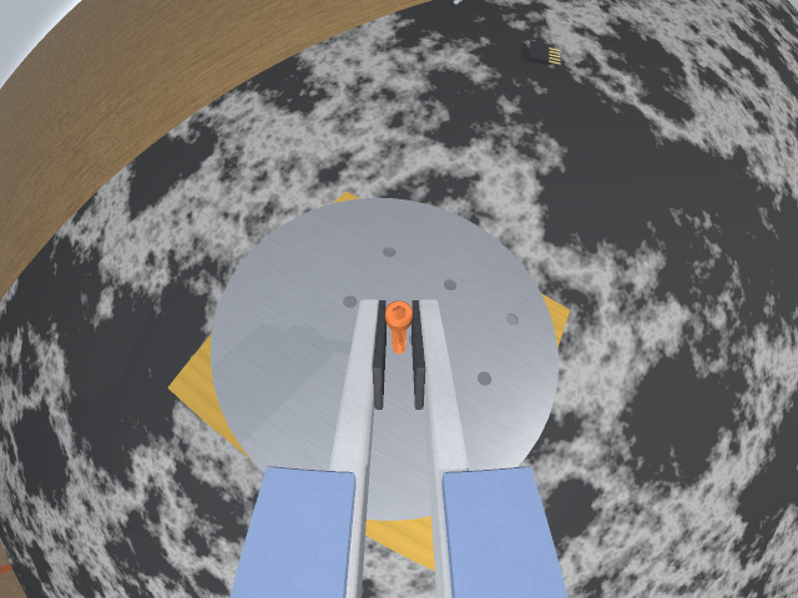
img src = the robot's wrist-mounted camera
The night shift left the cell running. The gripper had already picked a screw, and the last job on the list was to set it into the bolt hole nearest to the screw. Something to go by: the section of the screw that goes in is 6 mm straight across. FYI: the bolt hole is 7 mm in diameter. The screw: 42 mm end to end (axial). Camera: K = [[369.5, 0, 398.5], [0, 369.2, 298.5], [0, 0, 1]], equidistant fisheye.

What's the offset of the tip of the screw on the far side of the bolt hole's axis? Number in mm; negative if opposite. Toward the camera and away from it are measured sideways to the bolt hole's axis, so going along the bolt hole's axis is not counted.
-11.2
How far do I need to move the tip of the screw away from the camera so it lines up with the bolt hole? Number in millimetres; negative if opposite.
11.2
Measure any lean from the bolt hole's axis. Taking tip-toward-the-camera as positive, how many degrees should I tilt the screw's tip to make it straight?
8.8 degrees
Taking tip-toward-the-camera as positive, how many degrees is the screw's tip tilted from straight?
-8.8 degrees
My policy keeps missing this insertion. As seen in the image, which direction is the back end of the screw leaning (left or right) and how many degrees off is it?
Left, 3.7 degrees
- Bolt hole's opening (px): [416, 339]
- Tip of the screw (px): [399, 347]
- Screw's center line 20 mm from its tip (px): [399, 333]
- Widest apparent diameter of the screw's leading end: 13 px
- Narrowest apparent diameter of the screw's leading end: 13 px
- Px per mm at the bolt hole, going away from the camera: 1.9
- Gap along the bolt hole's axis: 10.6 mm
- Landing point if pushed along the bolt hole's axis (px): [396, 356]
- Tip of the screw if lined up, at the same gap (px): [419, 330]
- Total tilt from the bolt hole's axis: 9.6 degrees
